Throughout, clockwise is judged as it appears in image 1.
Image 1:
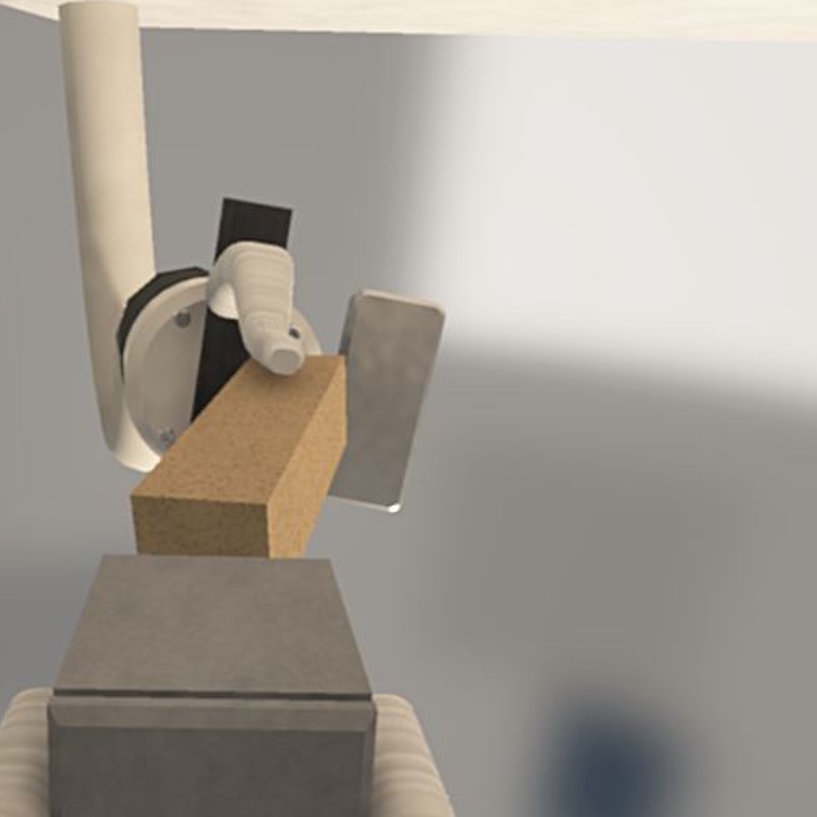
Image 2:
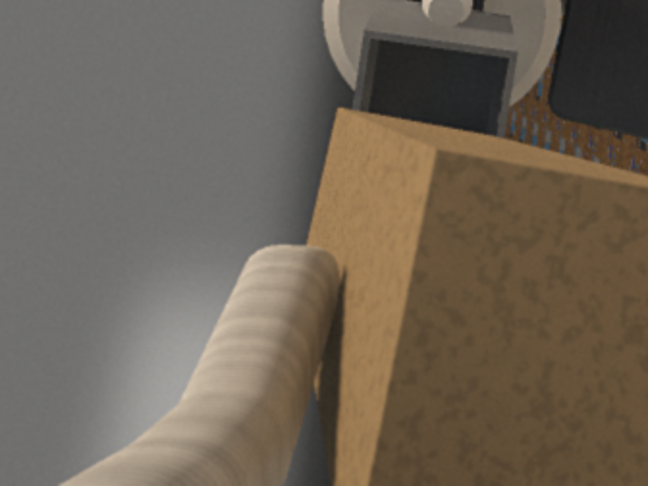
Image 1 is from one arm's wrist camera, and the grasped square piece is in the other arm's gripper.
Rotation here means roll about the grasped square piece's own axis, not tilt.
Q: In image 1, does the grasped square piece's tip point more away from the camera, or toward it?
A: Toward
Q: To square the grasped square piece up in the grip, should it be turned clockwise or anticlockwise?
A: Clockwise
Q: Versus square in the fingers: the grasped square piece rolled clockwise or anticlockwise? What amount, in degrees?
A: Anticlockwise, 9°
